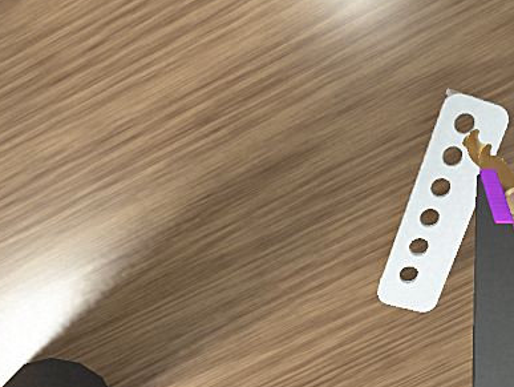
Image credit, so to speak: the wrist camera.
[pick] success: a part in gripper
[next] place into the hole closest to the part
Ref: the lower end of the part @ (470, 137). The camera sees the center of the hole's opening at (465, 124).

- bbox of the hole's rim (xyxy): [454, 113, 475, 134]
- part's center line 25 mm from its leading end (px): (481, 152)
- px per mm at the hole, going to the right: 1.9
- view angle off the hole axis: 18°
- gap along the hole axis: 25.6 mm
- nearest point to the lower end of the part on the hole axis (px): (475, 137)
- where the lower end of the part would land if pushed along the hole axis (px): (460, 124)
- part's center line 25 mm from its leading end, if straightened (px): (482, 153)
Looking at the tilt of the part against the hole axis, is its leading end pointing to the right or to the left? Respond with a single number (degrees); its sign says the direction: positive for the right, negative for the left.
1
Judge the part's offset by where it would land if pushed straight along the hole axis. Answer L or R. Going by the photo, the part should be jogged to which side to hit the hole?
R
